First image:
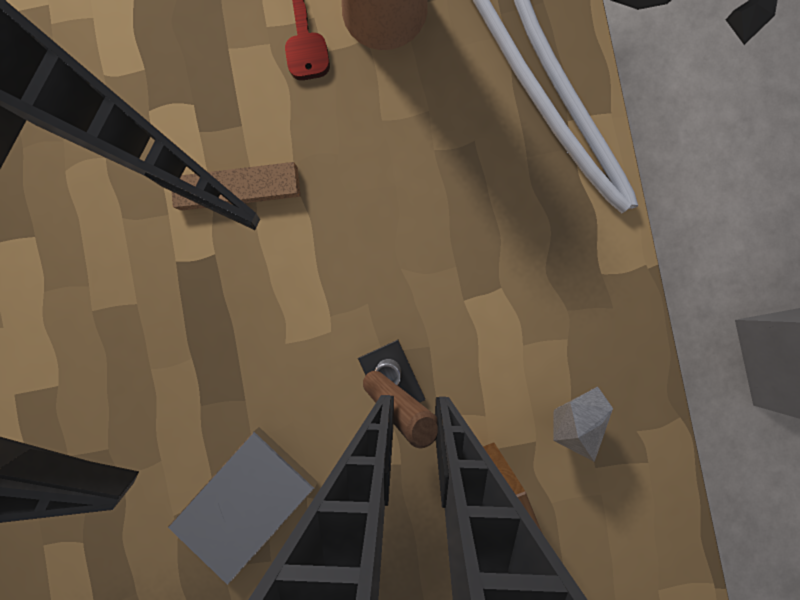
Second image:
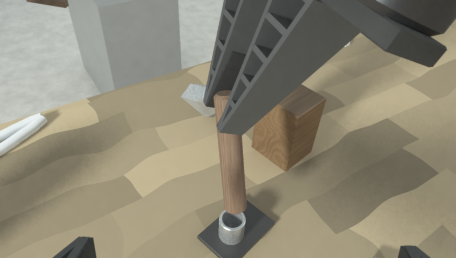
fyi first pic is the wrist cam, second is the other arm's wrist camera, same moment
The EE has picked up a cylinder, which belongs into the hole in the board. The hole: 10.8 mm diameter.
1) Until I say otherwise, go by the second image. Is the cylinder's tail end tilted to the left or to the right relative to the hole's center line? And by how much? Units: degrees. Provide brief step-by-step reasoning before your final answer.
Tip at (235,209)
50 mm back along its center line: (227,109)
If it were straight, that would be at (243,131)
The difference has a component of 18.9 px to the left
At about 2.52 px/mm, that's 18.9 / 2.52 = 7.5 mm
Its tail end leans asin(7.5 / 50) = 9° that way, so its tip points to the right
So: left, 9 degrees
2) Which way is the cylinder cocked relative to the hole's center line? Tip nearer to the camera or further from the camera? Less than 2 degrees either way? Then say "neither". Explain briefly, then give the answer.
If it were straight, the cylinder would be seen about 35° from end-on
It's seen about 55° from end-on
Its tail end leans 55 - 35 = 20° further from the camera, so its tip points nearer to the camera
So: nearer
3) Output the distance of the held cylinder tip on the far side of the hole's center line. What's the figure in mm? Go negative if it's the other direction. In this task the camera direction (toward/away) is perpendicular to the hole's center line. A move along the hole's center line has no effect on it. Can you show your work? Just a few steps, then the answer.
The second image: tip at (235,209), hole at (232,218)
The first image: tip at (373,381), hole at (386,377)
Let g be the gap along the axis, d the offset away from the second image's camera, and s the offset to the right in the second image
s ≈ 1.1 mm
In the second image it looks 4.5 mm out along the axis: 0.55 g + 0.83 d = 4.5
In the first image it looks -5.2 mm across the axis (right is positive): 0.98 d - 0.19 s = -5.2
Solving: g = 15.9 mm, d = -5.1 mm
So: -5.1
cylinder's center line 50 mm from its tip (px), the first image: (415,422)
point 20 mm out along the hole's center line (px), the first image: (383,387)
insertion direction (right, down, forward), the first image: [0.02, 0.02, 1.00]
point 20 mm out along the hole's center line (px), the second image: (234,194)
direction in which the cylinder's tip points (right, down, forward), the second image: [0.08, 0.92, 0.39]
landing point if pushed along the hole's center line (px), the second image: (233,227)
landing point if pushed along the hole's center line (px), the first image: (376,374)
